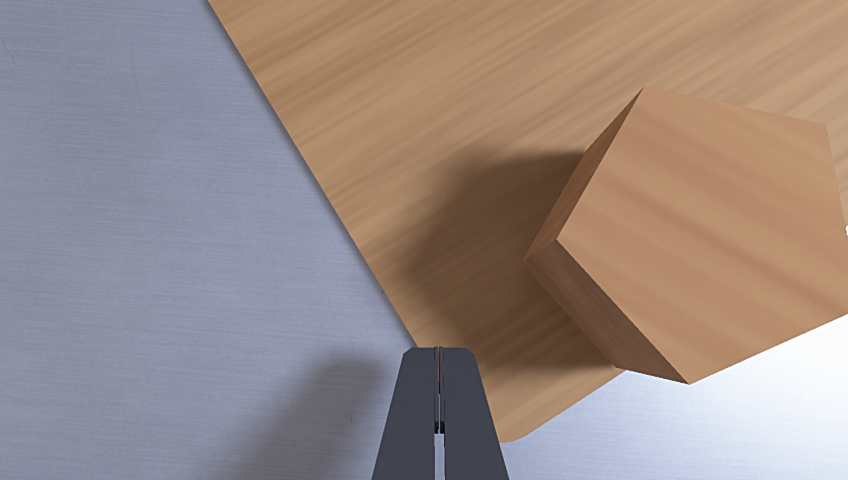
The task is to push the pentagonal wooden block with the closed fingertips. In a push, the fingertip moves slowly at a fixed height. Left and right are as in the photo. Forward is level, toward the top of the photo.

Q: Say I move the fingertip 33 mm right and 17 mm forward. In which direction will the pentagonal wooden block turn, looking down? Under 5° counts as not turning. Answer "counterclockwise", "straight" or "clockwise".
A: straight

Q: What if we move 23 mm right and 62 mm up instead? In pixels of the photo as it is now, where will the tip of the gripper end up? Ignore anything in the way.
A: [700, 389]
